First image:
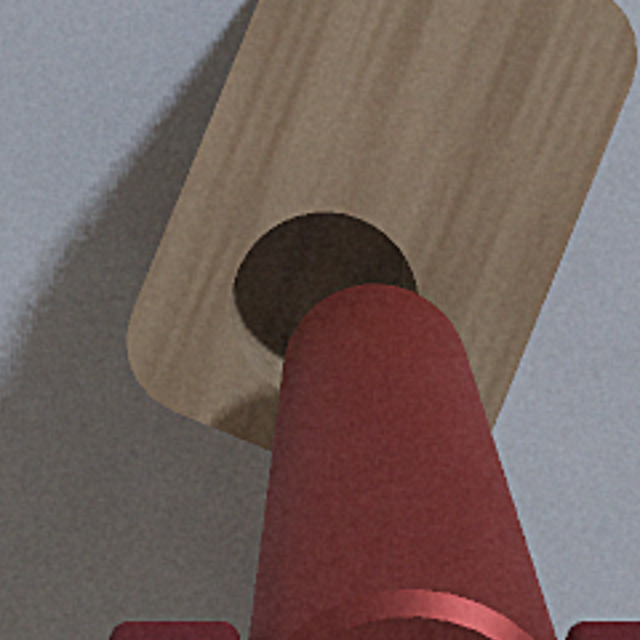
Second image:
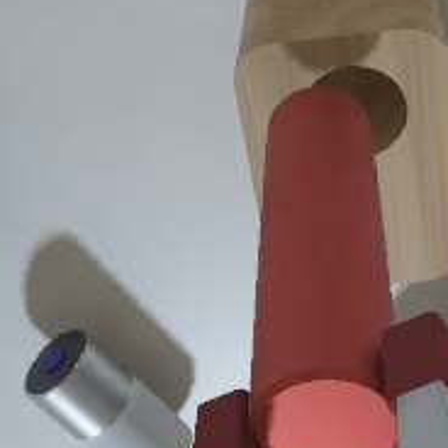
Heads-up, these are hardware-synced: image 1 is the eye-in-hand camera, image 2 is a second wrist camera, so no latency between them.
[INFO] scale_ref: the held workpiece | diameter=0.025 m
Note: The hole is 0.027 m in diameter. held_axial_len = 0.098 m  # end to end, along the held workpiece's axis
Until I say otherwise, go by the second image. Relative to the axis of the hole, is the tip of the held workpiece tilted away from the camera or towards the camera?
Away

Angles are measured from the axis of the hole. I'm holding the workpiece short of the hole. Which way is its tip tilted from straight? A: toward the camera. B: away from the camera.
B

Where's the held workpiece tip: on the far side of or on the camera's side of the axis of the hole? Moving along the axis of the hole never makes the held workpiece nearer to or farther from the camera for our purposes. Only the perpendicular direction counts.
Camera's side

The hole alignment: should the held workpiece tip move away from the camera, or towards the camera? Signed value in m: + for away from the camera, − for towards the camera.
0.0028

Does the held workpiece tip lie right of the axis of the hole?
No

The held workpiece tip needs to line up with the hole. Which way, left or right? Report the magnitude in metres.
0.0087 m right

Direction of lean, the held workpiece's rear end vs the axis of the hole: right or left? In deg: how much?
0.7 degrees right

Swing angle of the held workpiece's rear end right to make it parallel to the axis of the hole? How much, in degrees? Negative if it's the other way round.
-0.7

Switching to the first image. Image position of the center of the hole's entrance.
[324, 306]

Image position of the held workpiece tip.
[375, 374]

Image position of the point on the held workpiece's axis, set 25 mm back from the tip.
[380, 434]

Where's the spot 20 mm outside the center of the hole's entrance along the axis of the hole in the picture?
[328, 338]

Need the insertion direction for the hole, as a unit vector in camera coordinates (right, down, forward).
[0.00, 0.02, 1.00]

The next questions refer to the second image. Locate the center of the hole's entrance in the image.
[354, 113]

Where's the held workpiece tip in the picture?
[319, 130]

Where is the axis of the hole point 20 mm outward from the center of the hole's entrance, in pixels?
[357, 156]

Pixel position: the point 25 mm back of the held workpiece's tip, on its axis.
[320, 185]

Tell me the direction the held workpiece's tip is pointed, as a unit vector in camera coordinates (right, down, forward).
[-0.04, -0.56, 0.83]

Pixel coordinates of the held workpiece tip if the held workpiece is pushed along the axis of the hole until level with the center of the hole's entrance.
[319, 105]

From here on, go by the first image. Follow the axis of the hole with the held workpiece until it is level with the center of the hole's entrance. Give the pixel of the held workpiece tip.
[370, 351]
